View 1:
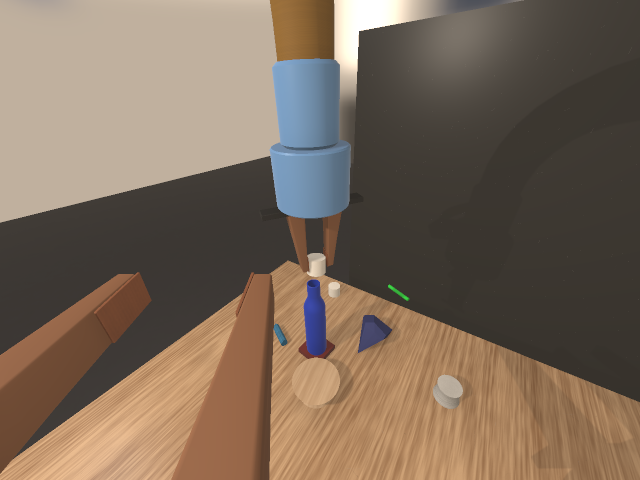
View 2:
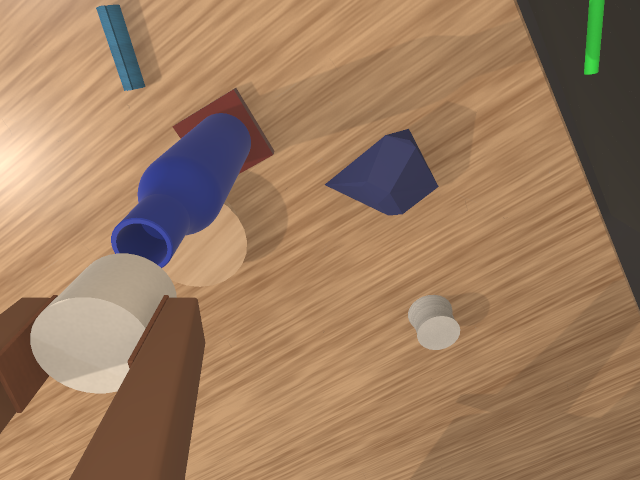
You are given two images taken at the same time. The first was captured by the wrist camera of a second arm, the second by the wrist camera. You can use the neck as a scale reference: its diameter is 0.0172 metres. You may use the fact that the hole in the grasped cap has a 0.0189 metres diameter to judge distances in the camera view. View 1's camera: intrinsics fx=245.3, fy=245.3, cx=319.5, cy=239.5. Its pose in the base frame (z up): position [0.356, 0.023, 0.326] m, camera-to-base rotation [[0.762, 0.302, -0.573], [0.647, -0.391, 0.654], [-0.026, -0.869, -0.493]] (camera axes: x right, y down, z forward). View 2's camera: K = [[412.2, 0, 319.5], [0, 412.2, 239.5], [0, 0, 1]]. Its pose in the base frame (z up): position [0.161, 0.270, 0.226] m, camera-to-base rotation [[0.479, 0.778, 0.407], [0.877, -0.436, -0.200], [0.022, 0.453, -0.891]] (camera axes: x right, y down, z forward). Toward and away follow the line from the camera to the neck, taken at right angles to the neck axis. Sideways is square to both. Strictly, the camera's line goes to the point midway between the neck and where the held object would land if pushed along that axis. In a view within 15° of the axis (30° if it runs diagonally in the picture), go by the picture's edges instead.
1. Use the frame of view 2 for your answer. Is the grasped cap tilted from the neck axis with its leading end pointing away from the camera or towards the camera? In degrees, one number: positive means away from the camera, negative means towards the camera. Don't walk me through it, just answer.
6
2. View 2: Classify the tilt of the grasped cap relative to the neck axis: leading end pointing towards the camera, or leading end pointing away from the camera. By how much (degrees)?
6° away
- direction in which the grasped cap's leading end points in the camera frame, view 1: [0.00, 0.92, 0.40]
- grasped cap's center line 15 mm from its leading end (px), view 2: x=104, y=331
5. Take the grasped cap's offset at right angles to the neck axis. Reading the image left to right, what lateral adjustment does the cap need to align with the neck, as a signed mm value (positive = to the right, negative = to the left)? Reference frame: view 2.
-4.7 mm
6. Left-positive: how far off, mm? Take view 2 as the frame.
-4.7 mm
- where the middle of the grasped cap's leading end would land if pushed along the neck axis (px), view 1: x=316, y=284
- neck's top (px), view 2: x=141, y=246
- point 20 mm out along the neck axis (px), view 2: x=111, y=284
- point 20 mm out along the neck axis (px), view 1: x=312, y=270
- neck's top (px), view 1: x=313, y=283
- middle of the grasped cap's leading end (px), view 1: x=316, y=272
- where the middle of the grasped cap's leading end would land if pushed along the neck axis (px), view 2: x=155, y=256
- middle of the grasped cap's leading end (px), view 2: x=129, y=295
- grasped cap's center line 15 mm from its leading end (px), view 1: x=316, y=261
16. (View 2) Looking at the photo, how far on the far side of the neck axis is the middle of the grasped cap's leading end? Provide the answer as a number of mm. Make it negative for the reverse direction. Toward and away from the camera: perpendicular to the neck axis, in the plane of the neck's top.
0.6
